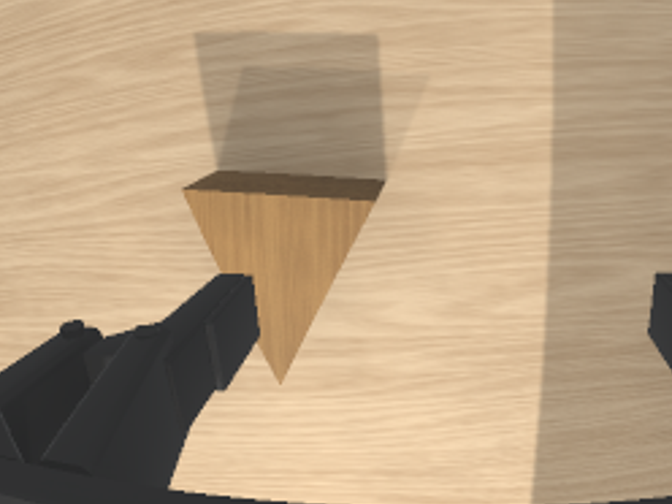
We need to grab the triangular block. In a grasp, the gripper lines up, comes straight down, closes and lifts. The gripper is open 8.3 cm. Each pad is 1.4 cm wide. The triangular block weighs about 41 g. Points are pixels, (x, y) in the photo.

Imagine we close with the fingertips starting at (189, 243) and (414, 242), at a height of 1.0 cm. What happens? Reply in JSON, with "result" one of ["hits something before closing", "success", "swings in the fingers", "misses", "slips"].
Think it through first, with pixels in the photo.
Way in: clear.
The fingers overlap it by 2.2 cm from their tips.
Width at the pads: 4.8 cm
Once gripped, the pads press on it about 25° from head-on.
Weight: about 41 g
Center of mass: (287, 248), 0.1 cm horizontally from the middle of where it's gripped
The pads can hold that.
Answer: {"result": "success"}
